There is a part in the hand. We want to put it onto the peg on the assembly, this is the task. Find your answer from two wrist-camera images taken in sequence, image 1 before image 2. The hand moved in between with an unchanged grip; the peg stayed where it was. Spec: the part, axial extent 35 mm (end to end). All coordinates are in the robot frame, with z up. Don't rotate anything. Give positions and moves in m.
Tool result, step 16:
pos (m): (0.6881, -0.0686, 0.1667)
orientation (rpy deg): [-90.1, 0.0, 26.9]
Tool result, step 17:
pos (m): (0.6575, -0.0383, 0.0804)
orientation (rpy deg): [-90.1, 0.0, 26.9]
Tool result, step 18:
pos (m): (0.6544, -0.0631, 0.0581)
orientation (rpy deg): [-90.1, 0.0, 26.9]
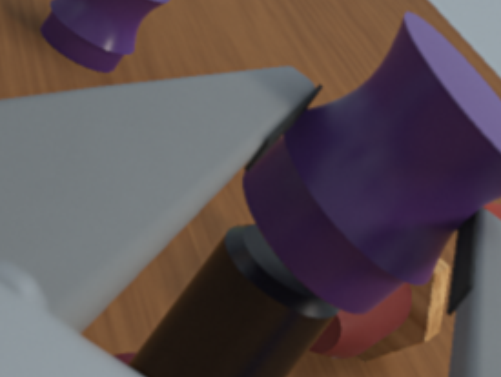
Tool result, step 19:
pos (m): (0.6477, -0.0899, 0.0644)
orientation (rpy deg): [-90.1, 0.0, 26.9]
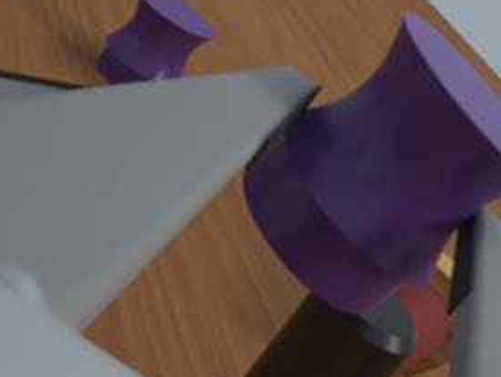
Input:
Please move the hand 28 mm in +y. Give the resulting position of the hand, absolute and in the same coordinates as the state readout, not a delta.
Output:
(0.6477, -0.0619, 0.0644)

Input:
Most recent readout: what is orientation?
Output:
[-90.1, 0.0, 26.9]

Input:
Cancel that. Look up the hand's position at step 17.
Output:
(0.6575, -0.0383, 0.0804)
